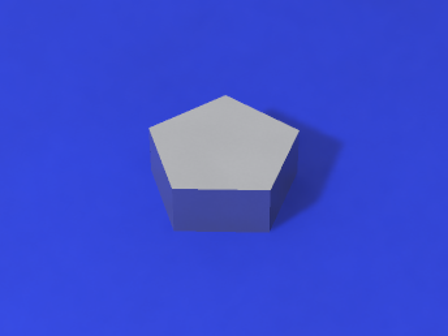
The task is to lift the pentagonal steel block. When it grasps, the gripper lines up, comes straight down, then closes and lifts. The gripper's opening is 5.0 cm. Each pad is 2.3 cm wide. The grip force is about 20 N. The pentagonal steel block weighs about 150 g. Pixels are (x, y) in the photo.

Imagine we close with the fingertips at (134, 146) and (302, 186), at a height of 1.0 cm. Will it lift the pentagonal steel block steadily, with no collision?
Yes
